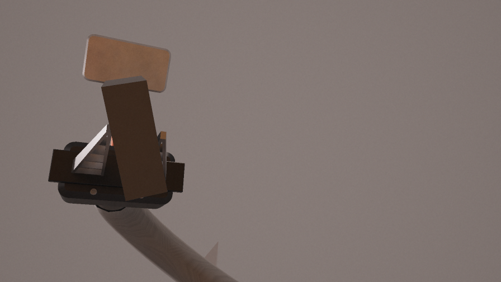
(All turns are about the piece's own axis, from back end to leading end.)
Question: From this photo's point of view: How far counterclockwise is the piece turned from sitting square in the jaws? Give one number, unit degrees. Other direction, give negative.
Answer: 19
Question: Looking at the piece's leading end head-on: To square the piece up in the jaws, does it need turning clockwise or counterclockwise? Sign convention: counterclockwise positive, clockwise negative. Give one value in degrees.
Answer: -19
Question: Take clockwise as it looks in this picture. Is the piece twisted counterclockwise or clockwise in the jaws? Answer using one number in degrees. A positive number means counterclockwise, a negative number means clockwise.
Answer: 19
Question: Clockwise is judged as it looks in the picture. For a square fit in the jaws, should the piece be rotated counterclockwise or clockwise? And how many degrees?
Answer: 19° clockwise
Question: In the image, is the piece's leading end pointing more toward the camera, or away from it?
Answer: Toward
